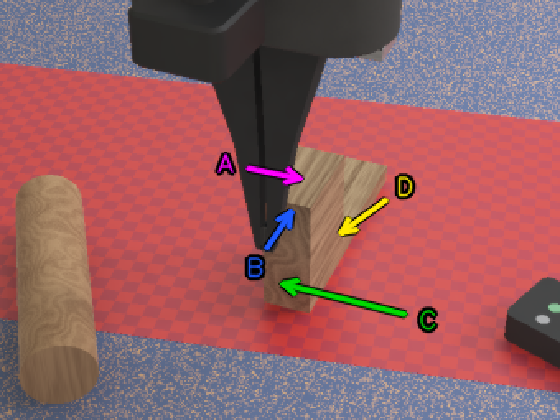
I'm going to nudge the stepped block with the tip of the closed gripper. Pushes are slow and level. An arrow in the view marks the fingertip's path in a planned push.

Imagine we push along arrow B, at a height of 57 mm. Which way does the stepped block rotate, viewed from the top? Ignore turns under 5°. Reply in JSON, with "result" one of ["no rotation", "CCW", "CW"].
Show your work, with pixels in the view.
The push goes from (267, 248) to (290, 212).
In the view, it goes mostly up.
The center of mass is at (313, 223). Projected to the push's height, it's at (313, 179).
The push's line passes through the center of mass.
Pushing up, through the center of mass, slides it with almost no turn.
Answer: {"result": "no rotation"}
